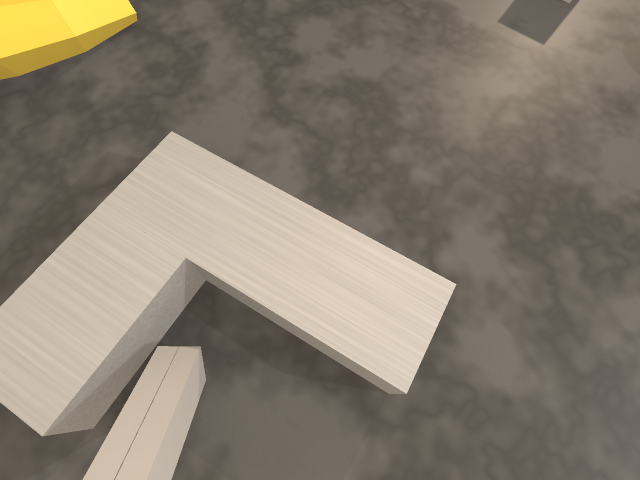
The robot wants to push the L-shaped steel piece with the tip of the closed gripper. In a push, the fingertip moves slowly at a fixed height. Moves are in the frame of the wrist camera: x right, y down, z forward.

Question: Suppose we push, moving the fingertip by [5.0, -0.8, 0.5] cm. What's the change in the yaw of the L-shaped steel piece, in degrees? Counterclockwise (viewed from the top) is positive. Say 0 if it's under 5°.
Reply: 14

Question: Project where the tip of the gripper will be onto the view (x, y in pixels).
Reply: [367, 326]

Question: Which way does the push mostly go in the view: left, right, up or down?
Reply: right

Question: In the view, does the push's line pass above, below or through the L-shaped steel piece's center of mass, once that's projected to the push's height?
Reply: Below it

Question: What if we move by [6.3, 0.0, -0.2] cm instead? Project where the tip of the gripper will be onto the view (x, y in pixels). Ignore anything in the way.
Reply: [422, 361]

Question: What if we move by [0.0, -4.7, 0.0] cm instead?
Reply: [184, 183]

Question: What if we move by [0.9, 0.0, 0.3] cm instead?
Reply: [220, 356]

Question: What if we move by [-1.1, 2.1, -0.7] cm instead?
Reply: [126, 456]

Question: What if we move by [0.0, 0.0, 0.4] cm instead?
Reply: [189, 355]
